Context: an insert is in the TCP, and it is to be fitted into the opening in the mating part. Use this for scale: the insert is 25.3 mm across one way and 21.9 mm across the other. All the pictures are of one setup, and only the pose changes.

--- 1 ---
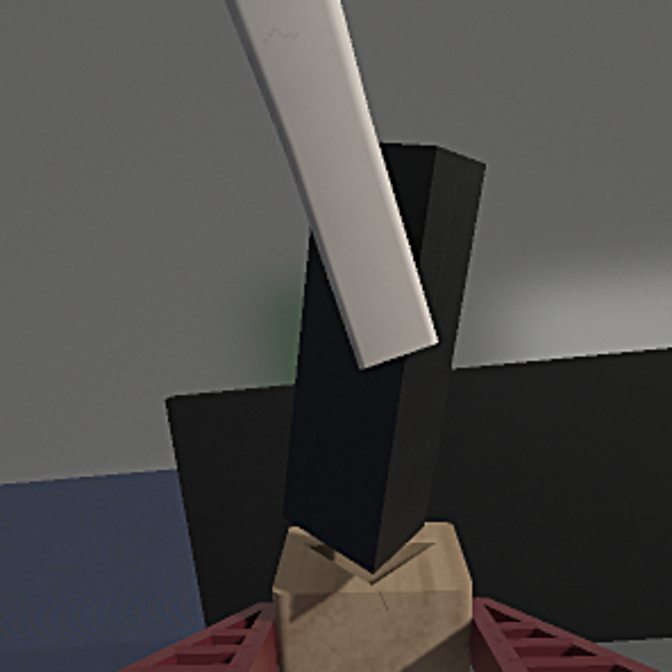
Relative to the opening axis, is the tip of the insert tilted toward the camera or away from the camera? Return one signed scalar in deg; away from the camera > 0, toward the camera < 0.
+3.5
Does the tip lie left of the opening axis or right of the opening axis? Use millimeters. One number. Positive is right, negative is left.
-2
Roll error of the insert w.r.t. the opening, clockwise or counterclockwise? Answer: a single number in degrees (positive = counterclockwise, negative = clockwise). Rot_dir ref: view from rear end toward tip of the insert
+8.5
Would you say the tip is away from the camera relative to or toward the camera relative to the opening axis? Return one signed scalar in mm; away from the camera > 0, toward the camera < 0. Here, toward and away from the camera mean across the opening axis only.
-15
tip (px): (359, 538)
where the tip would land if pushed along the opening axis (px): (361, 582)
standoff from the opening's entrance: 8 mm

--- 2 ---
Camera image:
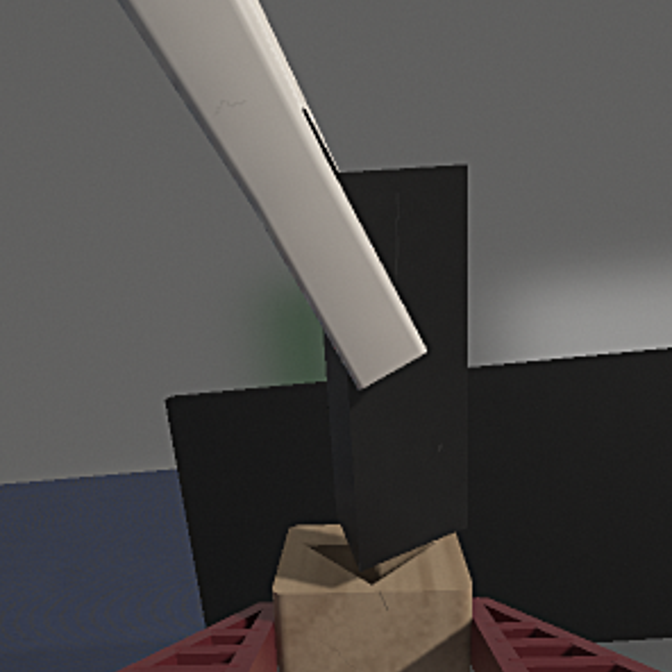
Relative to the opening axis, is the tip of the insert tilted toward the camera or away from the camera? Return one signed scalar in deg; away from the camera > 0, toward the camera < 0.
+5.3
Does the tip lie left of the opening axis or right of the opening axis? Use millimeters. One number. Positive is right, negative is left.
+3
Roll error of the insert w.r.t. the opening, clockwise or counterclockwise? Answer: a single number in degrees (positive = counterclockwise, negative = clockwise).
-19.9
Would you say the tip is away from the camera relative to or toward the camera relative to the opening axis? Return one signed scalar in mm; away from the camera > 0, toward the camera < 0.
-7
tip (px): (388, 536)
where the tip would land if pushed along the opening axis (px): (388, 566)
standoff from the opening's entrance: 6 mm

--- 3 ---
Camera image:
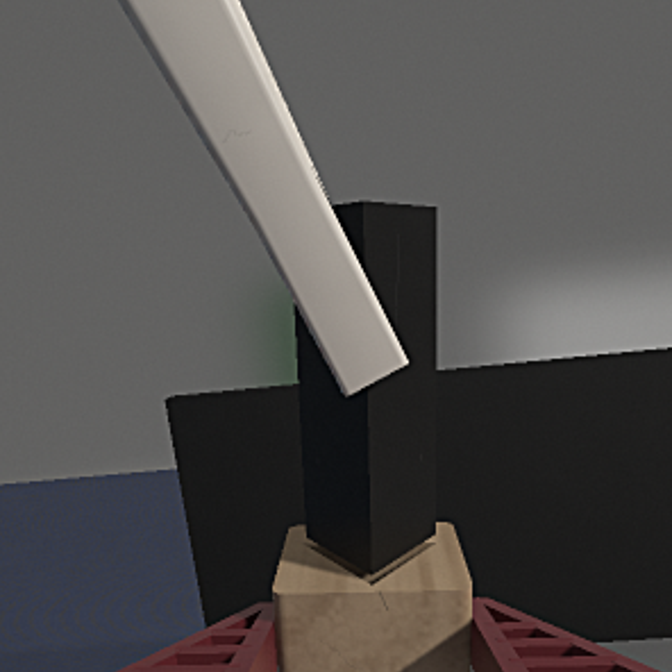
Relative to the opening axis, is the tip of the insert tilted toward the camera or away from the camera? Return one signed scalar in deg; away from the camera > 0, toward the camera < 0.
0.0
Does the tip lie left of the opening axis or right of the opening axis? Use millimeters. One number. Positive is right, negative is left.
0
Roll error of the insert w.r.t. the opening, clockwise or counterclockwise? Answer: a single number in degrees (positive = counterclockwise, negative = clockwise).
0.0
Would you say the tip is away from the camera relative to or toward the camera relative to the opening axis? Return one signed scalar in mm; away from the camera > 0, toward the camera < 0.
0
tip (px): (371, 548)
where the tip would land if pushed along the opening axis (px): (371, 554)
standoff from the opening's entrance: 1 mm

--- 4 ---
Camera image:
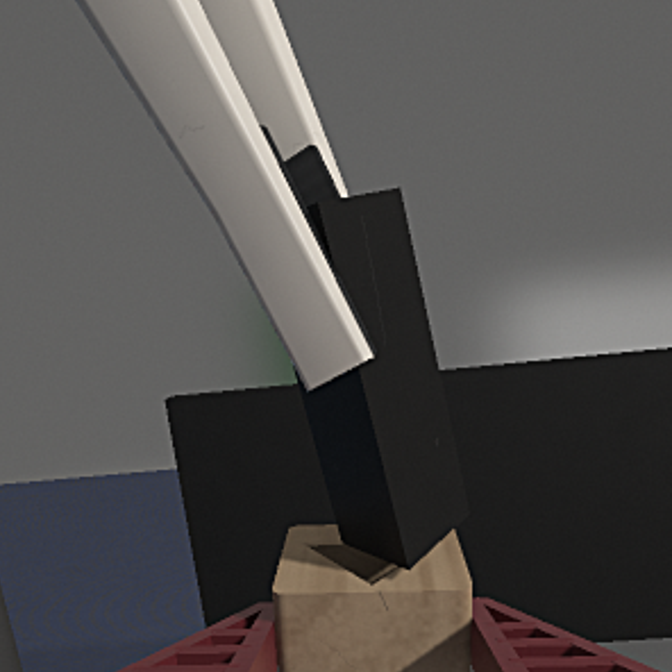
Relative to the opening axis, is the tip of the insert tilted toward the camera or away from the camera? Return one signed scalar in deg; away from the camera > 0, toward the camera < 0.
+1.2
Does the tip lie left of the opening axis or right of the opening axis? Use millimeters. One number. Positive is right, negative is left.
+7
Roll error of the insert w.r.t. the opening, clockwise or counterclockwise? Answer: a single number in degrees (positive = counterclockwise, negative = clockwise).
-1.2
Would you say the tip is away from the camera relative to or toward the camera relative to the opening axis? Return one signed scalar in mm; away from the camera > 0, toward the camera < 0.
-1
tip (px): (406, 541)
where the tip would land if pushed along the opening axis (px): (406, 555)
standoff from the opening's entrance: 3 mm

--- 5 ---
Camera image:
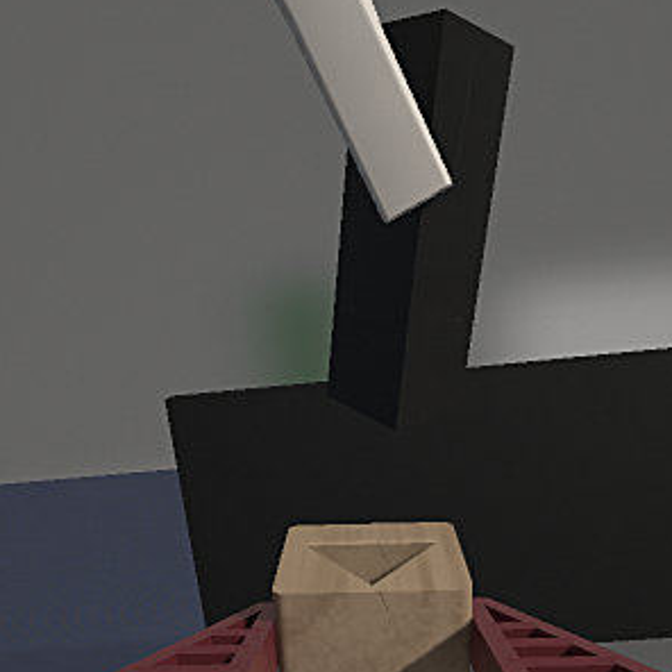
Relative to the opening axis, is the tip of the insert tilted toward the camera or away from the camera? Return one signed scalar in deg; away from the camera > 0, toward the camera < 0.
+3.3
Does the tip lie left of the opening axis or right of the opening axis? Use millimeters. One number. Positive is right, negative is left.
+5
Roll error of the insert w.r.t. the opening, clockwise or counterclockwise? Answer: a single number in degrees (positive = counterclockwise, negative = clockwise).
-1.0
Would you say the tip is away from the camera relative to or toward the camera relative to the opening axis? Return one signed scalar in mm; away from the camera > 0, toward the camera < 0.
+3
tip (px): (394, 410)
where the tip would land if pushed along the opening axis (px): (396, 548)
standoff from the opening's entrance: 26 mm

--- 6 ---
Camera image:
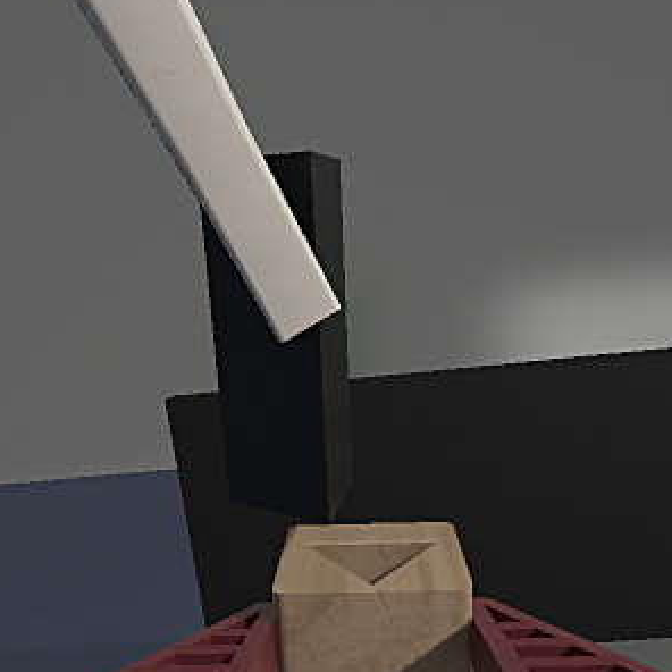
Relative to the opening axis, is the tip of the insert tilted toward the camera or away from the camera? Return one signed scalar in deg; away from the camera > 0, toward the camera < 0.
+2.9
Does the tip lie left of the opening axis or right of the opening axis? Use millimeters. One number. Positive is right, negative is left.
-12
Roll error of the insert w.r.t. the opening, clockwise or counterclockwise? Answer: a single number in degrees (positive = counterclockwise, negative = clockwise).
+21.5
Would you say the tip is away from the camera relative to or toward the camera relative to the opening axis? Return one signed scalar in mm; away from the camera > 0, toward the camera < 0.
+5
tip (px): (304, 502)
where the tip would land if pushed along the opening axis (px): (306, 547)
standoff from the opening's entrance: 9 mm
